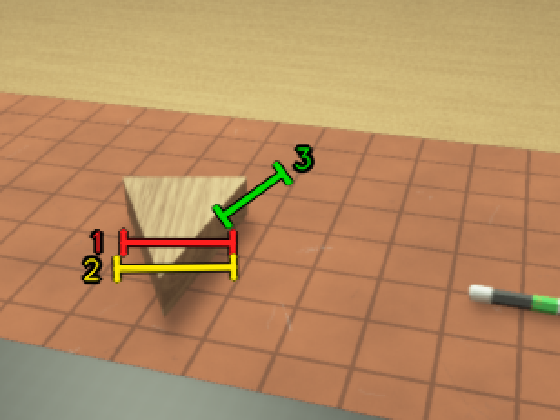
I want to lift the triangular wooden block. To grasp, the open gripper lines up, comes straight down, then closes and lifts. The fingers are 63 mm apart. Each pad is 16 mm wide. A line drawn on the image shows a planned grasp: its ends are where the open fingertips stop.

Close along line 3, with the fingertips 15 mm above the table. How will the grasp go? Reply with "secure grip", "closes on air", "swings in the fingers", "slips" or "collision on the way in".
collision on the way in
